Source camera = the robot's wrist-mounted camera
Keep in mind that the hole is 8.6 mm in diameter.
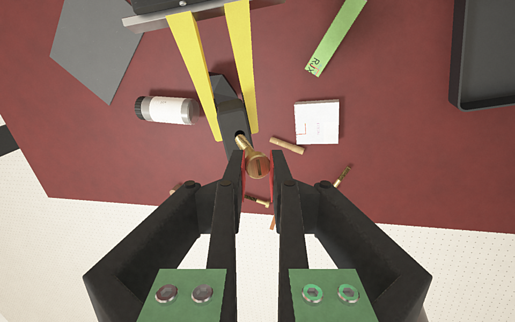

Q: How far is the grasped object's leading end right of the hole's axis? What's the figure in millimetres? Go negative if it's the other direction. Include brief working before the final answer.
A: Leading end at [240, 139], hole at [239, 135]
Gap along the axis ≈ 8.5 mm
Pushed straight in, it lands at [239, 135]
Its miss has a component of 0.4 px left
Scale that way ≈ 1.25 px/mm
Offset = 0.4 / 1.25 = 0.3 mm
So: -0.3

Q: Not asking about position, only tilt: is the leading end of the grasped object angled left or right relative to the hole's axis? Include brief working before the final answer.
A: Leading end at [240, 139]
50 mm back along its center line: [256, 164]
If it were straight, that would be at [244, 165]
The difference has a component of 12.4 px right
At about 1.68 px/mm, that's 12.4 / 1.68 = 7.4 mm
Its rear end leans asin(7.4 / 50) = 9° that way, so its leading end points left
So: left
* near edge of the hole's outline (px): [239, 130]
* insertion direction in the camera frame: [-0.11, -0.39, 0.91]
